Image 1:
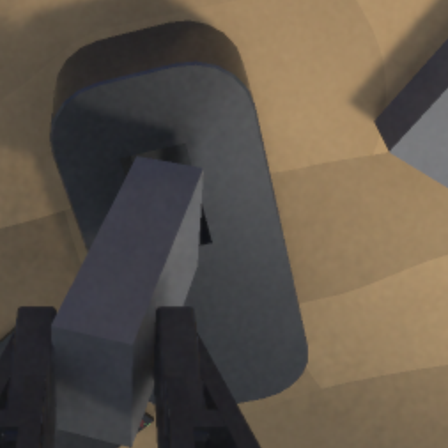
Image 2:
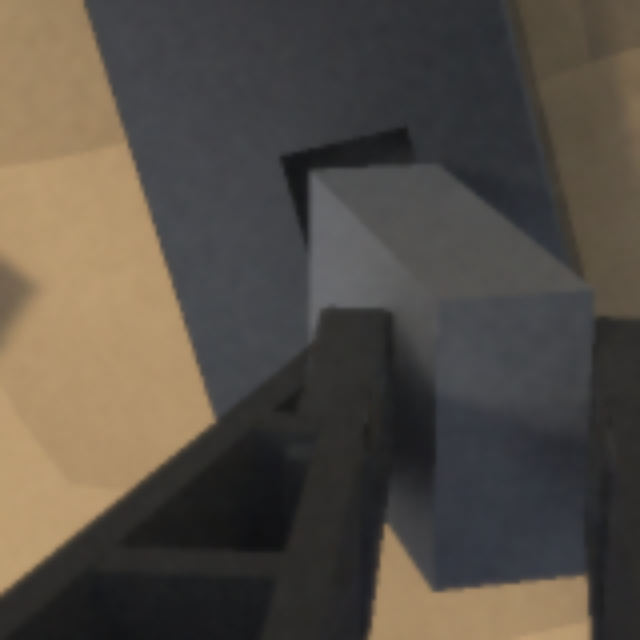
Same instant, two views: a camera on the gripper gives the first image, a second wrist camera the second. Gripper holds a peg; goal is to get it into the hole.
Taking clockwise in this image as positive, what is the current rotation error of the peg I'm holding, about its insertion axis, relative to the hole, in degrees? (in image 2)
+16°

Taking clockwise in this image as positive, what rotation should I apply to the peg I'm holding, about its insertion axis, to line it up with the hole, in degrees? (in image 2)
-16°

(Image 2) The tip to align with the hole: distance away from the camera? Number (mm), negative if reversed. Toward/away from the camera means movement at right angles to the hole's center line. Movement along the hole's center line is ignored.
-1

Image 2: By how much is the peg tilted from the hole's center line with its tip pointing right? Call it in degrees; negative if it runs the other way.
-17

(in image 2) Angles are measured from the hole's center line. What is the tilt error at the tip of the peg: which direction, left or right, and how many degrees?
Left, 17°

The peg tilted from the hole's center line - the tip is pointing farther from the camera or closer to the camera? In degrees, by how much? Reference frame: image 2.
Farther, 8°

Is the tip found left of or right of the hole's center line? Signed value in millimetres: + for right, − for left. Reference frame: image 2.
0

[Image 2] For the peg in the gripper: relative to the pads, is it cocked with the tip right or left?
Left

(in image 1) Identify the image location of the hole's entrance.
[167, 201]

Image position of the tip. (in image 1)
[168, 212]

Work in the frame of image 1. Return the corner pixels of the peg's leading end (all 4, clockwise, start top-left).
[136, 156], [203, 168], [197, 265], [135, 253]

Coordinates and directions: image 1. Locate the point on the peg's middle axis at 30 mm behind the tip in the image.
[107, 354]

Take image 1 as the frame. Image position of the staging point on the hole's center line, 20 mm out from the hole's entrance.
[174, 281]

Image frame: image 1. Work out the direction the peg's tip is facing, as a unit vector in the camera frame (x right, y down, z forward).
[0.30, -0.57, 0.77]

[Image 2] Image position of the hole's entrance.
[374, 254]

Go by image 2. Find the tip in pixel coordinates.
[372, 286]

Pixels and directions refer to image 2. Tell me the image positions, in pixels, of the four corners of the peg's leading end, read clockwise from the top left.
[309, 169], [437, 163], [433, 398], [309, 408]

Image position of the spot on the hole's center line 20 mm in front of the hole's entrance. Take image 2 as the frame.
[356, 351]

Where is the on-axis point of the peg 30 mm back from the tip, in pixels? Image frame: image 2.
[485, 411]

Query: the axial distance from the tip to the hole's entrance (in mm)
4 mm

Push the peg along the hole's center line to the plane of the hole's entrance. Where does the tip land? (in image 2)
[376, 266]

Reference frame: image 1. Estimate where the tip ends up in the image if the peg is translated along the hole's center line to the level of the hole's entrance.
[166, 196]
